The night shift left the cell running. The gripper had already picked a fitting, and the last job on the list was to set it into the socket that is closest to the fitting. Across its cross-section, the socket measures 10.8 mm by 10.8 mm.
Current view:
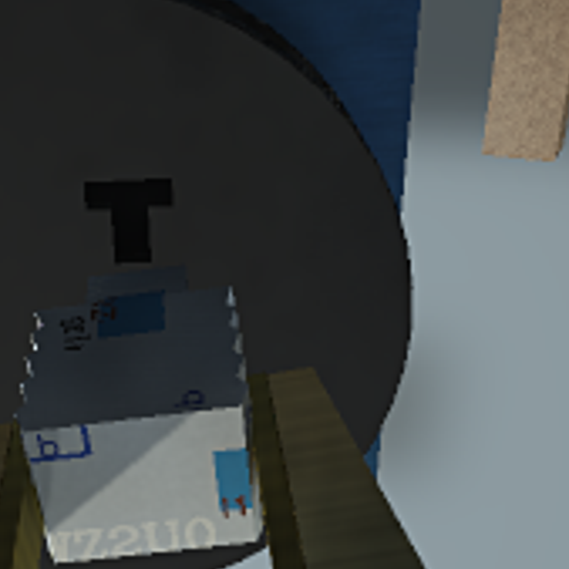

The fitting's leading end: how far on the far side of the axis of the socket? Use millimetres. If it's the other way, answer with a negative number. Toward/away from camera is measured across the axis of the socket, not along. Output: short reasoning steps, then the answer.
Tip at [143, 312], socket at [130, 222]
Gap along the axis ≈ 21.2 mm
Pushed straight in, it lands at [144, 235]
Its miss has a component of 12.7 px further from the camera
Scale that way ≈ 7.59 px/mm
Offset = 12.7 / 7.59 = 1.7 mm
=> 1.7
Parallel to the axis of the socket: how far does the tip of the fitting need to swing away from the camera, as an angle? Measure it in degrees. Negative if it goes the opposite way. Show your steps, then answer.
Tip at [143, 312]
30 mm back along its center line: [143, 476]
If it were straight, that would be at [143, 476]
The difference has a component of 0.0 px further from the camera
At about 9.76 px/mm, that's 0.0 / 9.76 = 0.0 mm
Its rear end leans asin(0.0 / 30) = 0° that way
=> 0
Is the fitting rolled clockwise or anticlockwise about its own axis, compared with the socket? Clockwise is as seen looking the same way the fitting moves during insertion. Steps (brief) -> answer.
Across its tip, its midline runs from [99, 317] to [188, 306]
Matched to the socket, that would run from [98, 314] to [189, 309]
So it's rolled about 5° anticlockwise
=> Anticlockwise
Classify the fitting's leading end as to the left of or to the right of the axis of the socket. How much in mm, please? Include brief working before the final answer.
Tip at [143, 312], socket at [130, 222]
Gap along the axis ≈ 21.2 mm
Pushed straight in, it lands at [144, 235]
Its miss has a component of 13.7 px to the right
Scale that way ≈ 8.02 px/mm
Offset = 13.7 / 8.02 = 1.7 mm
=> Right, 1.7 mm
